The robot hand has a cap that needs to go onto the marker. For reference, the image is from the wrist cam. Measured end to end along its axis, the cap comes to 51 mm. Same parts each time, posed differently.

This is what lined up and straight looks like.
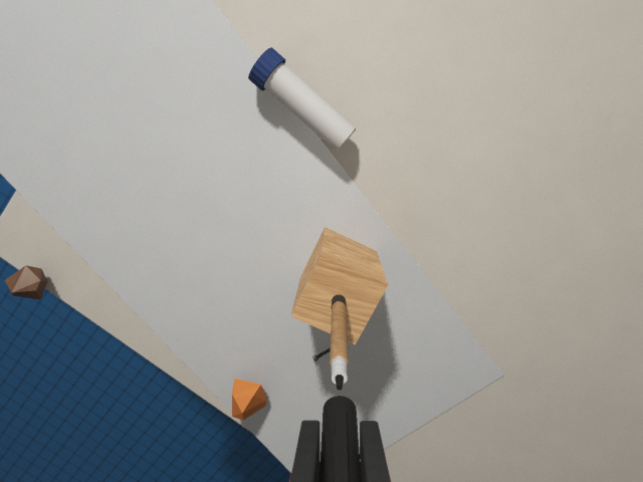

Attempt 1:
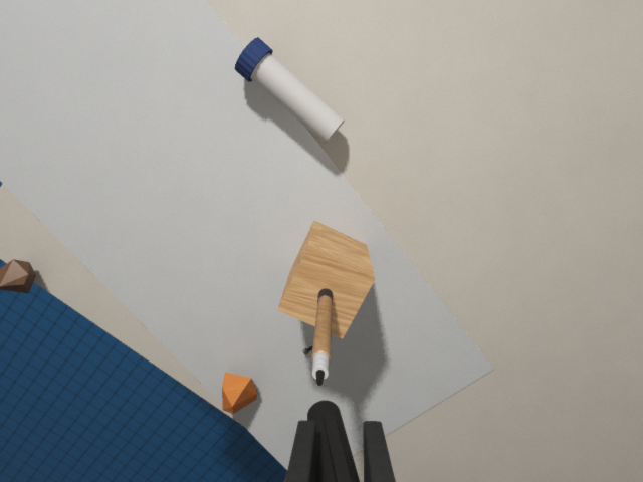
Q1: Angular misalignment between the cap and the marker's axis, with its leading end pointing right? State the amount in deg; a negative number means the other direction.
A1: -9
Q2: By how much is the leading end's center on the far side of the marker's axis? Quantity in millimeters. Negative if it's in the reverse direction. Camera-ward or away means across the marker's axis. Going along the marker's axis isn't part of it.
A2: 4

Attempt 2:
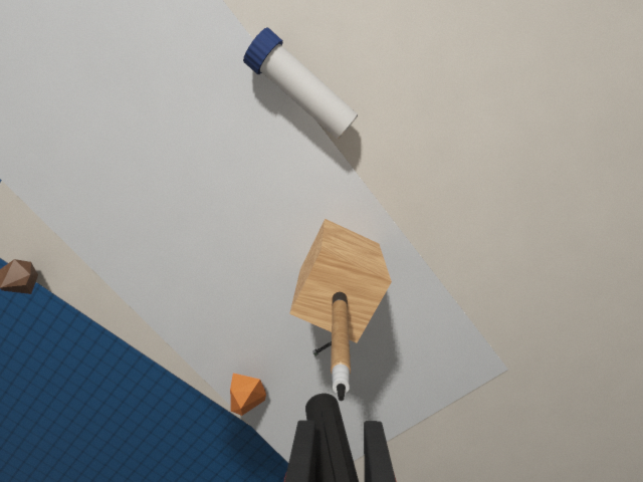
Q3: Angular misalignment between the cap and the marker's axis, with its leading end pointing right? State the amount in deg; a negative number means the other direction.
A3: -10
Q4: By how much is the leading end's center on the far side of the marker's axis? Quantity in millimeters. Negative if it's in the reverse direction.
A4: 0

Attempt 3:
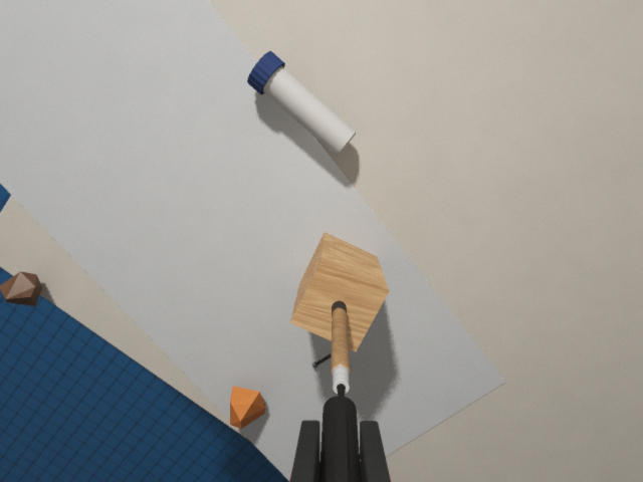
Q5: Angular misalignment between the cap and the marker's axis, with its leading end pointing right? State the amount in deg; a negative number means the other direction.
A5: 0
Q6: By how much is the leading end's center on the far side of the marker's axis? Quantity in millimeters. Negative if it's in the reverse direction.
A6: -1

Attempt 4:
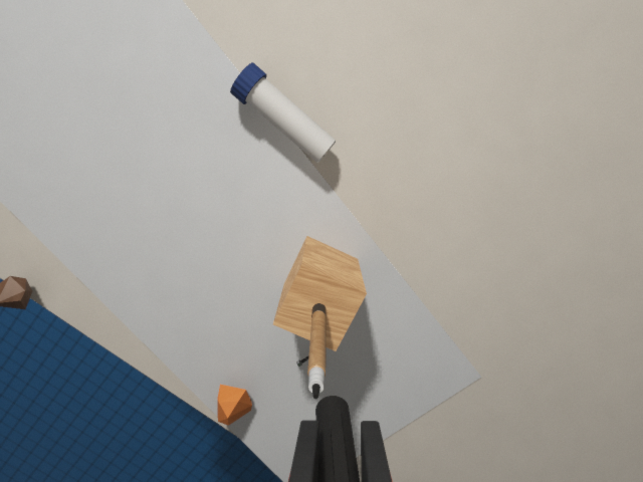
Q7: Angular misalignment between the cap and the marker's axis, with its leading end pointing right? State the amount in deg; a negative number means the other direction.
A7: -3
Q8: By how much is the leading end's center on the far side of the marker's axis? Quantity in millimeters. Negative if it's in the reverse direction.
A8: -9

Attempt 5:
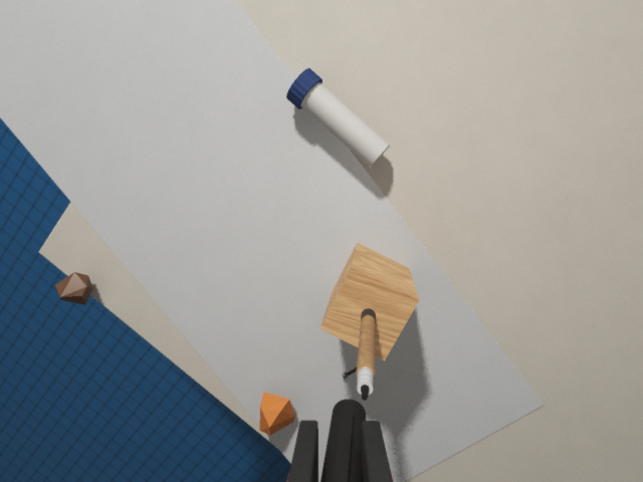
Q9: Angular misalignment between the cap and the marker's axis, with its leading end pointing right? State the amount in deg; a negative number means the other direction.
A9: 0
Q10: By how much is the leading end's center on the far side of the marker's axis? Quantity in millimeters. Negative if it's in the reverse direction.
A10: 0
